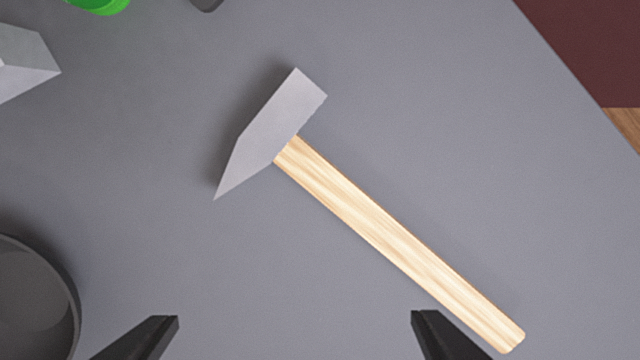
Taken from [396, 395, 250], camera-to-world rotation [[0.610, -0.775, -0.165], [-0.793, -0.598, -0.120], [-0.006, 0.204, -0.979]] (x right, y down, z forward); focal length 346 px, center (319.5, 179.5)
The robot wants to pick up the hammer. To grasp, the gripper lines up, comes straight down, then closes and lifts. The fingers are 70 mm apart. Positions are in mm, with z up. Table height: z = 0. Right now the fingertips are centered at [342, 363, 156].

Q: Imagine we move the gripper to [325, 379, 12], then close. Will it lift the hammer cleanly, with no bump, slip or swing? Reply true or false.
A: false

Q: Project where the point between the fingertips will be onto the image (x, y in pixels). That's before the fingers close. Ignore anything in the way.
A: [277, 202]

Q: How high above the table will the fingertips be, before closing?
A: 12 mm
